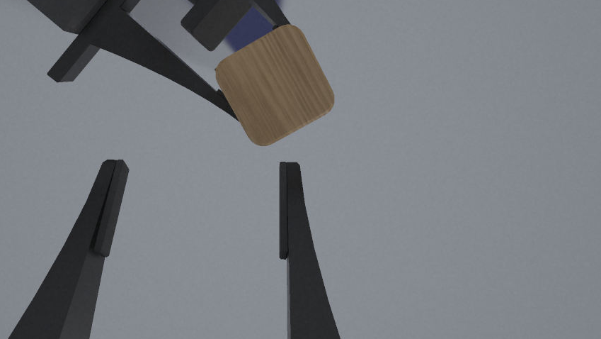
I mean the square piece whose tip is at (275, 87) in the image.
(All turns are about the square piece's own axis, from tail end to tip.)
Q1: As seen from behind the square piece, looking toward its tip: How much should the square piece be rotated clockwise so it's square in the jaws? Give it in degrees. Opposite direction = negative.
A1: +19
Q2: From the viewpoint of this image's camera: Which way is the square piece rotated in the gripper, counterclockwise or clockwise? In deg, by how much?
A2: clockwise, 19°
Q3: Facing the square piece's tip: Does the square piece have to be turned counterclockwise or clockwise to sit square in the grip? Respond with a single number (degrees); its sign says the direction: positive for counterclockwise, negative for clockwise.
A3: +19
